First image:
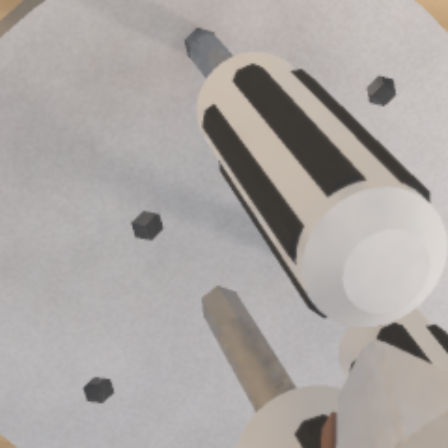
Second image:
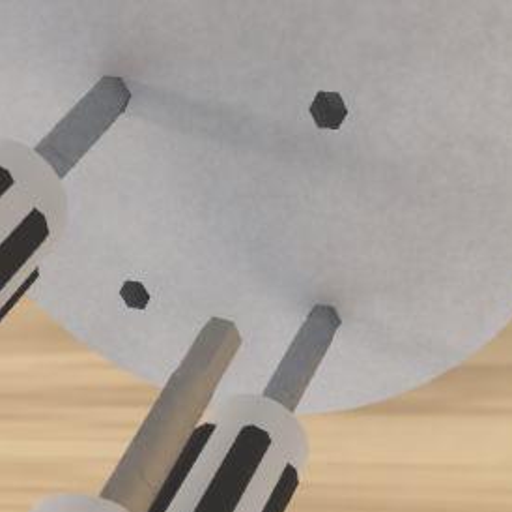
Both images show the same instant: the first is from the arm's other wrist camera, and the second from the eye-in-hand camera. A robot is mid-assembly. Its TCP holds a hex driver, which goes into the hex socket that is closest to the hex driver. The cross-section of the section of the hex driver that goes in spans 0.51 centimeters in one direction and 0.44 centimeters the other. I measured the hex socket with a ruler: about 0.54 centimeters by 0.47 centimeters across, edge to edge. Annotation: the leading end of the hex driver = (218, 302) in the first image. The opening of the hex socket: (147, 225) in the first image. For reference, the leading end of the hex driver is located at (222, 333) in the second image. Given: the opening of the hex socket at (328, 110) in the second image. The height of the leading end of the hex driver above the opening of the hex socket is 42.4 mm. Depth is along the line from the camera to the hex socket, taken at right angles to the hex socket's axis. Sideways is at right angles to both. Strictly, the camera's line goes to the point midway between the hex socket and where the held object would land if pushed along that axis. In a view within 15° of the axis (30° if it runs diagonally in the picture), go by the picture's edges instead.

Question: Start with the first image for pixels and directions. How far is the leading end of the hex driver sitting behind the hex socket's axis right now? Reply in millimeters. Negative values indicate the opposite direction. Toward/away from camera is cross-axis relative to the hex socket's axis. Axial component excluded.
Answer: -6.0

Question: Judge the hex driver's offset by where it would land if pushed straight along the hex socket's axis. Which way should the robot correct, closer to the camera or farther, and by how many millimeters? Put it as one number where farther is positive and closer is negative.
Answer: +6.0 mm

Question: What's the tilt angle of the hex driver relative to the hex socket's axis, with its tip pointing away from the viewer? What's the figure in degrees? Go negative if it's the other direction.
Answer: 2

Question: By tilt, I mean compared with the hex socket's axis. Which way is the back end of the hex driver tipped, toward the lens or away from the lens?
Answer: Toward the lens

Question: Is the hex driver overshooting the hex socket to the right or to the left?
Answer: right

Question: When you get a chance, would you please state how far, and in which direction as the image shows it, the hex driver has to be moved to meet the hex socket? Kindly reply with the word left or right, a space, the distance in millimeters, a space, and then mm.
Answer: left 4.3 mm

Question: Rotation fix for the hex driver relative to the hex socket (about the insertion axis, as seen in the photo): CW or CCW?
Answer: CCW

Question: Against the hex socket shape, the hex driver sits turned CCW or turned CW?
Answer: CW
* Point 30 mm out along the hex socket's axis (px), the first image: (185, 310)
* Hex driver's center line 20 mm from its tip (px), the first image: (260, 373)
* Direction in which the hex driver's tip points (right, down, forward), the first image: [-0.31, -0.36, 0.88]
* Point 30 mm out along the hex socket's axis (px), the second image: (253, 219)
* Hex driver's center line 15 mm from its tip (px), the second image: (175, 413)
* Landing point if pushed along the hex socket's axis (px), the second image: (330, 167)
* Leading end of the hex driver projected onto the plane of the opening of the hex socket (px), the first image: (157, 182)
